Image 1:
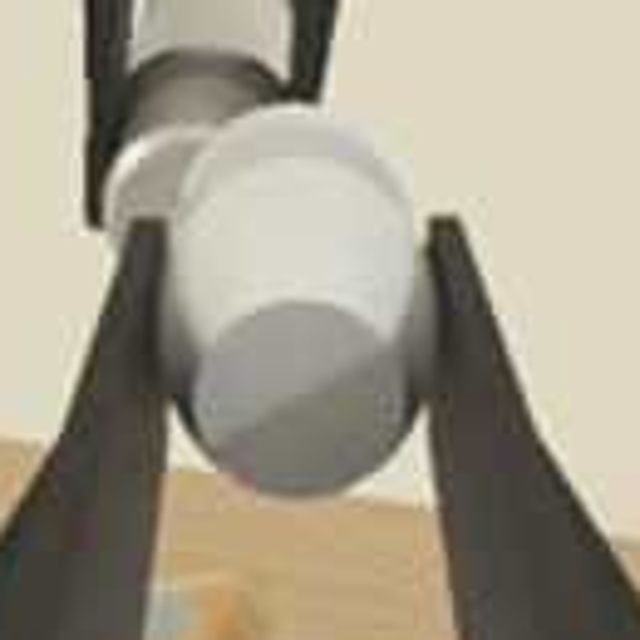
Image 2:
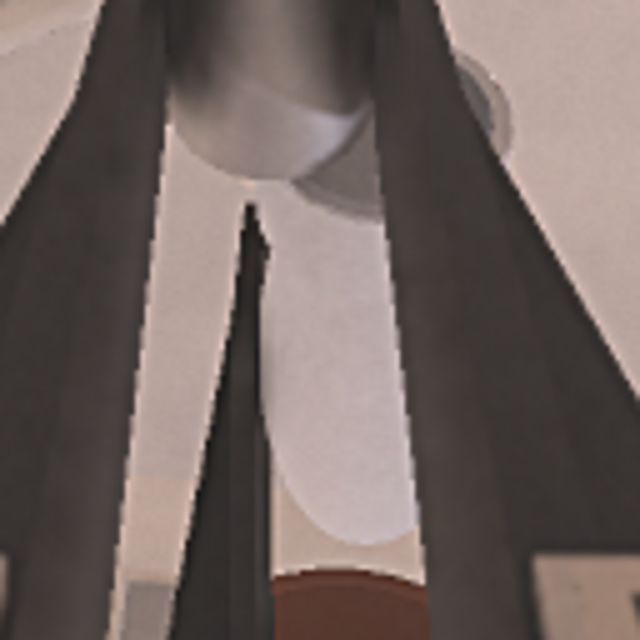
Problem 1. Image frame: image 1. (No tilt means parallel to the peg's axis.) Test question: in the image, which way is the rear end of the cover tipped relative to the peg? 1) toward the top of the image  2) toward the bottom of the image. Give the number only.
1
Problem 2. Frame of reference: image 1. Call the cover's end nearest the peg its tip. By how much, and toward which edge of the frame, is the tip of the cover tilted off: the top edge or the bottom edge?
2° toward the bottom edge
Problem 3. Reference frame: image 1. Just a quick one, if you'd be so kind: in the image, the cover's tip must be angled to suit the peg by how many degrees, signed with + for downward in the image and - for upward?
-2°
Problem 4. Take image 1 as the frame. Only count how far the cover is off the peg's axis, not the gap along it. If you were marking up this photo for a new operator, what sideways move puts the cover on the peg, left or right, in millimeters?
Left, 8.5 mm
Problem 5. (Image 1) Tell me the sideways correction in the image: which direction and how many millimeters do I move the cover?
Left, 8.5 mm
